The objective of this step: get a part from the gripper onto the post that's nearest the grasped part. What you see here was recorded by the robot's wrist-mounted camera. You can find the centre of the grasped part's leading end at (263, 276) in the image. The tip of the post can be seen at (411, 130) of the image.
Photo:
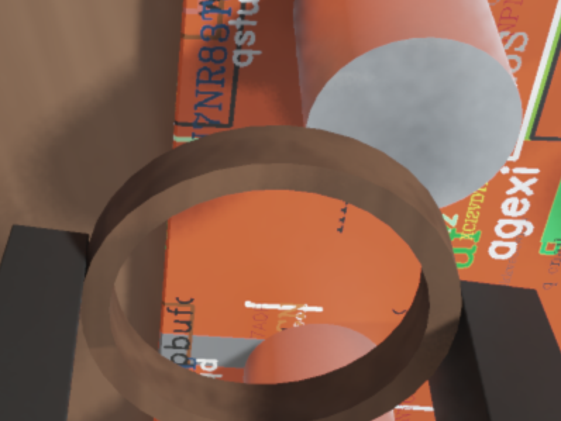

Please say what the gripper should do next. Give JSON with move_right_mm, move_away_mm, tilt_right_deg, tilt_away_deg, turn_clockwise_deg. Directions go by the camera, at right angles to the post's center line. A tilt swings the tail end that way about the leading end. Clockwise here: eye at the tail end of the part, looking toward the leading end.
{"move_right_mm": 17.0, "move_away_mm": -6.6, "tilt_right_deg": 0, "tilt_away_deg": 0, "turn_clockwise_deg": 0}

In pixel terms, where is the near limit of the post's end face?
(404, 39)

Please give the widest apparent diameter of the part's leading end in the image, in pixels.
365 px

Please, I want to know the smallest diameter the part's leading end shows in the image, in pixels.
277 px

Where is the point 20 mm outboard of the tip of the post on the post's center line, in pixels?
(436, 245)

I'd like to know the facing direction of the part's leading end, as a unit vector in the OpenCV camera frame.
[0.12, -0.67, 0.73]

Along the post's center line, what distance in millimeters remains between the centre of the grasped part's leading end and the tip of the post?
13.1 mm

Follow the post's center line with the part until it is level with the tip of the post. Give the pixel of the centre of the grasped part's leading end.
(260, 203)

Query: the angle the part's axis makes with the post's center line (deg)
0°
